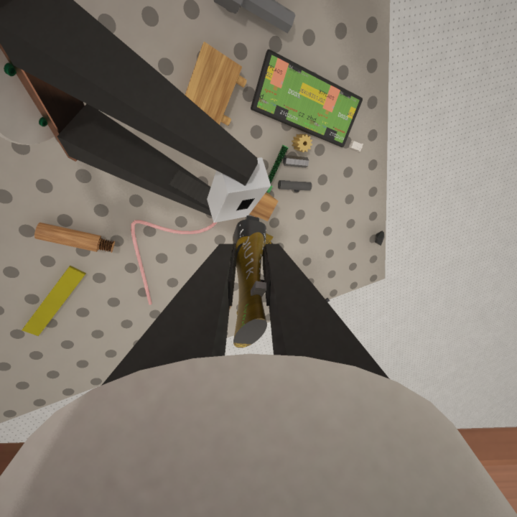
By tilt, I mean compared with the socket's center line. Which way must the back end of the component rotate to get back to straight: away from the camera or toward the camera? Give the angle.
Away from the camera, 30°
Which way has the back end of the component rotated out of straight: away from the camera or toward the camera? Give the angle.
Toward the camera, 30°
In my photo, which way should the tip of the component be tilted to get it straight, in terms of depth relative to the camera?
Toward the camera
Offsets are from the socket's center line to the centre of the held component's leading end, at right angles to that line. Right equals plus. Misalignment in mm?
-1.1 mm
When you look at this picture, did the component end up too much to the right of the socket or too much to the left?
left
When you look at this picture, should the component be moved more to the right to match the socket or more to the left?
right
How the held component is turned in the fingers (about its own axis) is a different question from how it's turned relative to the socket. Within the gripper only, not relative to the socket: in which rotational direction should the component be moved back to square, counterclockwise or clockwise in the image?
Counterclockwise
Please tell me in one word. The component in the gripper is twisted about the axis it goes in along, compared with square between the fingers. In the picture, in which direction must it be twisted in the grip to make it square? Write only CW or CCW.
CCW
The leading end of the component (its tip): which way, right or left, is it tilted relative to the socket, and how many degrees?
Right, 12°
